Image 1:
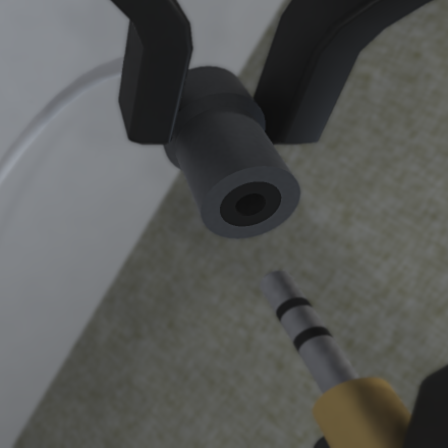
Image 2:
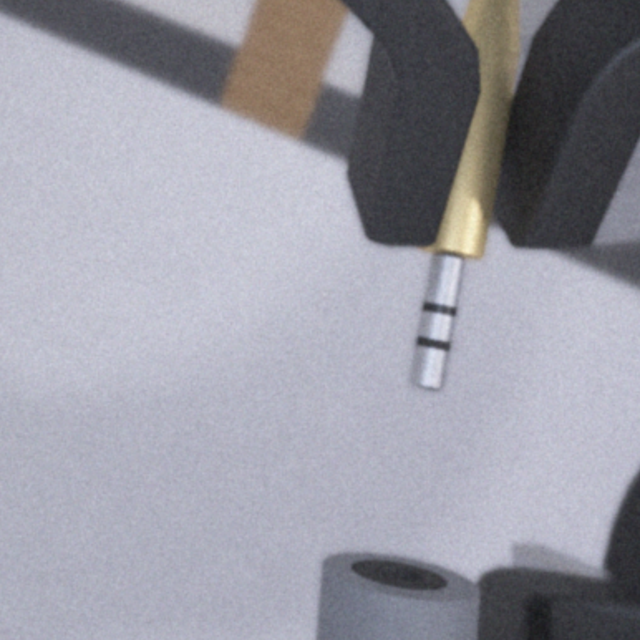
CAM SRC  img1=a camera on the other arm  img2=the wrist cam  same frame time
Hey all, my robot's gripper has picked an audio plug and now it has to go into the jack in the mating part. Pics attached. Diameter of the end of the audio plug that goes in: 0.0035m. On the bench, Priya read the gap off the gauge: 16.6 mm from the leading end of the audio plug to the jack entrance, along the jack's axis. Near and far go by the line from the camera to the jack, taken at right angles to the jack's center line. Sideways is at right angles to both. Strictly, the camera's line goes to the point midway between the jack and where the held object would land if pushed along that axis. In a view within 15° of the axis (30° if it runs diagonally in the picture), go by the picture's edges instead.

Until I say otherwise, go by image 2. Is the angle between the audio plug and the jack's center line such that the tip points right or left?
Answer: Left
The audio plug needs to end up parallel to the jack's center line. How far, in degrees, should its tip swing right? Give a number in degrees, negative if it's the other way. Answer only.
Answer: 6
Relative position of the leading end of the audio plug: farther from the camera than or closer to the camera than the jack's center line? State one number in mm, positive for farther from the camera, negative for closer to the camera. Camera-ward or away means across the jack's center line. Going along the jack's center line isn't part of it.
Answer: 6.7
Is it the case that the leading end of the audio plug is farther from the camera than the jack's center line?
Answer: Yes
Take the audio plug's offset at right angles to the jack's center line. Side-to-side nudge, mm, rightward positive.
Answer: -1.2 mm
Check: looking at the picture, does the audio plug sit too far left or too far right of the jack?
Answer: Too far right
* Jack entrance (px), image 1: [250, 204]
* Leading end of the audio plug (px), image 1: [273, 278]
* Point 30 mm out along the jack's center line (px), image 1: [367, 426]
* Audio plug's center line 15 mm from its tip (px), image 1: [358, 413]
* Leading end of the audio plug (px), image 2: [425, 389]
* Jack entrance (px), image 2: [398, 574]
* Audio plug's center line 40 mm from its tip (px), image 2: [492, 8]
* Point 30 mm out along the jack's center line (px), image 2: [422, 249]
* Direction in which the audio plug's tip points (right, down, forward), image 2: [-0.20, 0.98, -0.07]
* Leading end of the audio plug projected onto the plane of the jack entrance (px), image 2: [412, 558]
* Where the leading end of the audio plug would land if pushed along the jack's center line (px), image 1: [224, 179]
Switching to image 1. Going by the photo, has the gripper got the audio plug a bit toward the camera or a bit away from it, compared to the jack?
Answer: A bit toward the camera, 6.6 mm.
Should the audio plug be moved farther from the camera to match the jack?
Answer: Yes
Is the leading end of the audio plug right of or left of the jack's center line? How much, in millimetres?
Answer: Left, 1.6 mm
